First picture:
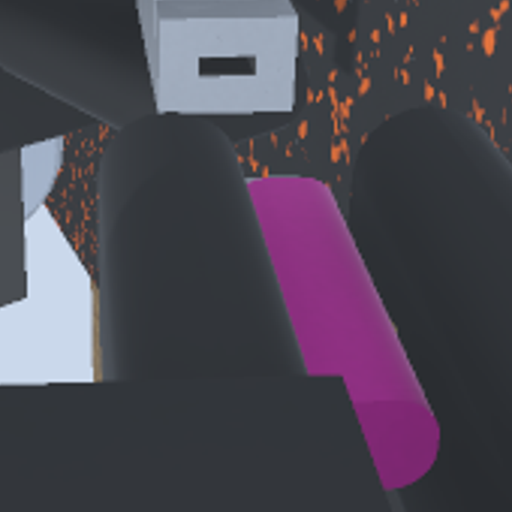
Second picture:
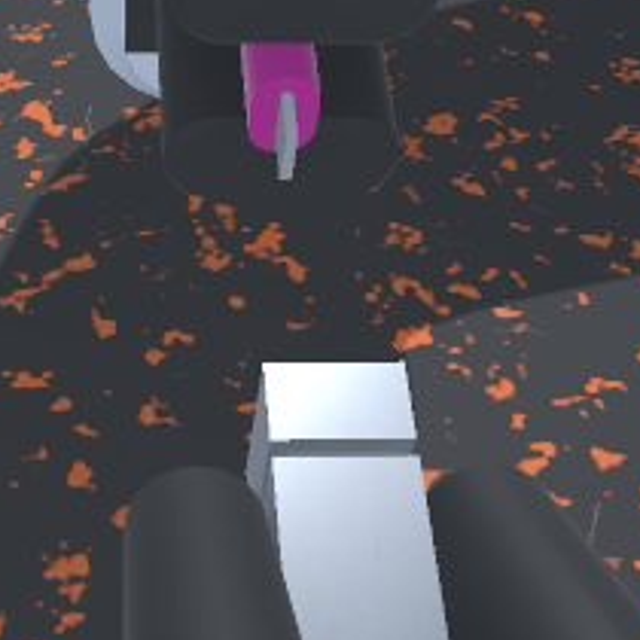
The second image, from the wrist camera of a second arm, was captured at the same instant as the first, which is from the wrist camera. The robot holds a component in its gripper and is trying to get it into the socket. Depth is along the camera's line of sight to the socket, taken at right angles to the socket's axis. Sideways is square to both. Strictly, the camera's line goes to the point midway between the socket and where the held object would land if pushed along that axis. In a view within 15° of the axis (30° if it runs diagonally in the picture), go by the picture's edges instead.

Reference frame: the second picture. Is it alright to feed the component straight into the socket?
Yes. It's lined up and straight, so guide it straight in.
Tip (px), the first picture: [270, 182]
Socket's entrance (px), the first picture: [227, 66]
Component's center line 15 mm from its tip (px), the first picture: [305, 277]
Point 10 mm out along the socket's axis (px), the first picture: [241, 104]
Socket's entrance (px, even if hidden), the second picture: [320, 419]
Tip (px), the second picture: [288, 160]
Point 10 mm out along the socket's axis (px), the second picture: [308, 315]
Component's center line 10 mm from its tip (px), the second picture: [279, 80]
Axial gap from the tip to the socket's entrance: 27.0 mm
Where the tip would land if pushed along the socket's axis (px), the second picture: [317, 419]
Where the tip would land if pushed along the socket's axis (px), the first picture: [227, 64]
